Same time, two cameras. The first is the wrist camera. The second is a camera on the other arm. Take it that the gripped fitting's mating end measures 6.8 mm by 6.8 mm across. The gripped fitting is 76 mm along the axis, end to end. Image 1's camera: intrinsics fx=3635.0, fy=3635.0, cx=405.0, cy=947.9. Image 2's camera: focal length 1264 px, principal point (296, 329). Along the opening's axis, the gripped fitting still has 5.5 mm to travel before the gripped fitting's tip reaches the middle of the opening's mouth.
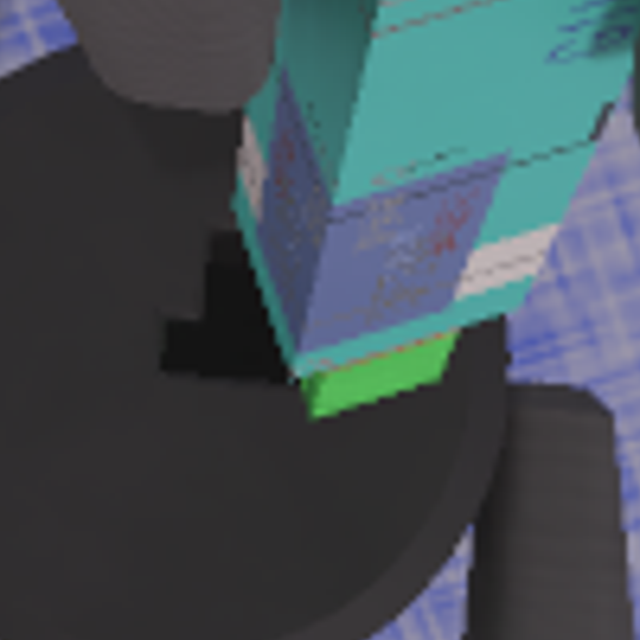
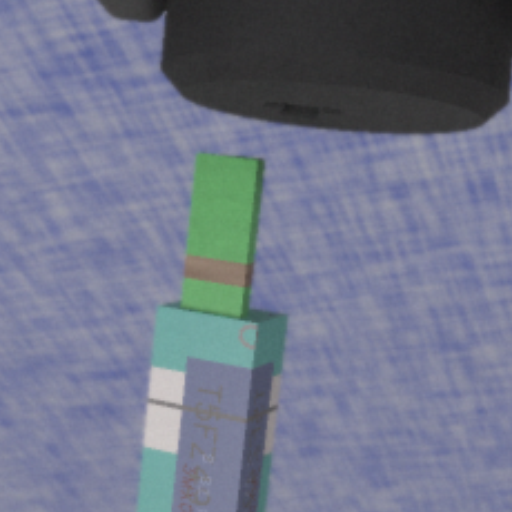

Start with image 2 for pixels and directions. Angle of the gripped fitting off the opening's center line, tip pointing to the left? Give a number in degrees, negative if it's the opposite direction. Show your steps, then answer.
Tip at (240, 156)
30 mm back along its center line: (210, 440)
If it were straight, that would be at (212, 448)
The difference has a component of 3.7 px to the left
At about 9.59 px/mm, that's 3.7 / 9.59 = 0.4 mm
Its rear end leans asin(0.4 / 30) = 1° that way, so its tip points to the right
=> -1
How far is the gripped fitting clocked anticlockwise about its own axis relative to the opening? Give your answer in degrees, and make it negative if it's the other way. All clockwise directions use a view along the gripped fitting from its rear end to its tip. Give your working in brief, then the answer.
Across its tip, its midline runs from (210, 152) to (270, 160)
Matched to the opening, that would run from (207, 153) to (273, 160)
So it's rolled about 23° anticlockwise
=> 23
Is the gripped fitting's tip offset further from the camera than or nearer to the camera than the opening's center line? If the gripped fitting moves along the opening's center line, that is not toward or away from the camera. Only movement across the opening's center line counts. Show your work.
Tip at (240, 156), opening at (301, 111)
Gap along the axis ≈ 5.5 mm
Pushed straight in, it lands at (245, 103)
Its miss has a component of 2.5 px nearer to the camera
Scale that way ≈ 1.41 px/mm
Offset = 2.5 / 1.41 = 1.8 mm
=> Nearer
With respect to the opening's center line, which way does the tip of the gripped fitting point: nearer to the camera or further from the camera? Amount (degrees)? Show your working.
If it were straight, the gripped fitting would be seen about 84° from end-on
It's seen about 92° from end-on
Its rear end leans 92 - 84 = 8° further from the camera, so its tip points nearer to the camera
=> 8° nearer
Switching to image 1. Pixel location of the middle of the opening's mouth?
(239, 304)
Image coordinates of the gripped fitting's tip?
(353, 337)
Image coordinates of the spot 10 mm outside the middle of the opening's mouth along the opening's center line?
(242, 282)
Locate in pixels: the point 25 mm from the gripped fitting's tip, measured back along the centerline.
(392, 204)
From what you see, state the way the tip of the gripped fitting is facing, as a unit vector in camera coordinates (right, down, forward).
[-0.08, 0.07, 0.99]
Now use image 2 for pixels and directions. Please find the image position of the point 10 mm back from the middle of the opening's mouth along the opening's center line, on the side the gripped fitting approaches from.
(292, 207)
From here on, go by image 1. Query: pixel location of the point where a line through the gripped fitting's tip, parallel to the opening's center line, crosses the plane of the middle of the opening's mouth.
(348, 347)
